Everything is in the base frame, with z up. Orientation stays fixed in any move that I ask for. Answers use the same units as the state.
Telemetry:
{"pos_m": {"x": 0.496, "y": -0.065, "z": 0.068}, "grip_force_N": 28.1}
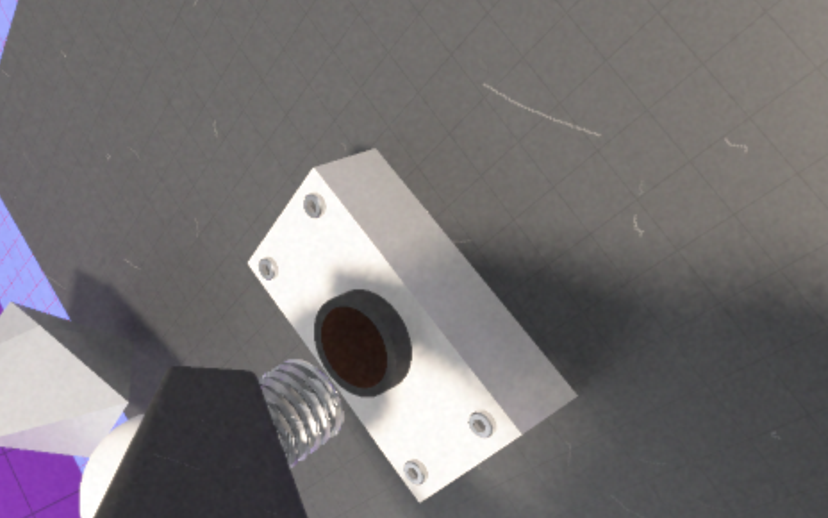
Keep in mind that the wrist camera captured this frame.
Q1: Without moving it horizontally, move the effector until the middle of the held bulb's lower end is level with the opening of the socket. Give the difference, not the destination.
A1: {"x": 0.000, "y": 0.000, "z": -0.019}
